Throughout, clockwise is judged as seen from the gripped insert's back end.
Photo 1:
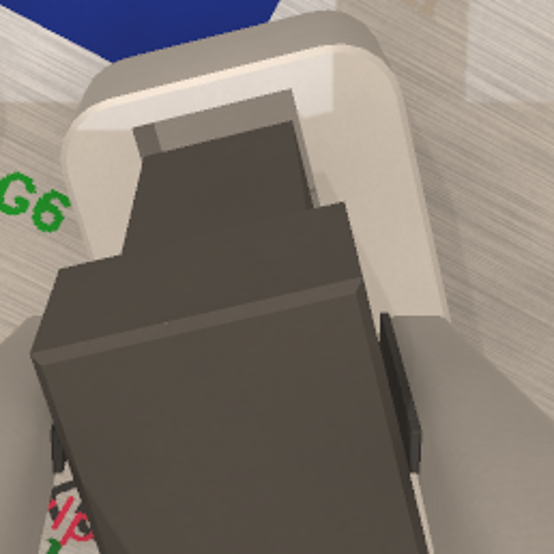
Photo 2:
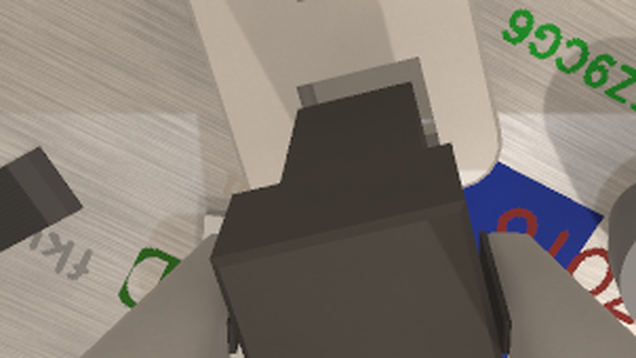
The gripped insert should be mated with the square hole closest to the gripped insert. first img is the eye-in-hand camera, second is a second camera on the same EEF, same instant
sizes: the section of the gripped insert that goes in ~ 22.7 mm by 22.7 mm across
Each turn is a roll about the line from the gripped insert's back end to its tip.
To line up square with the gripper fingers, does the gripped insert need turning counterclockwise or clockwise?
clockwise
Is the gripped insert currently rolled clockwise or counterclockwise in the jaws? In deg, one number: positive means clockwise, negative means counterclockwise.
-14
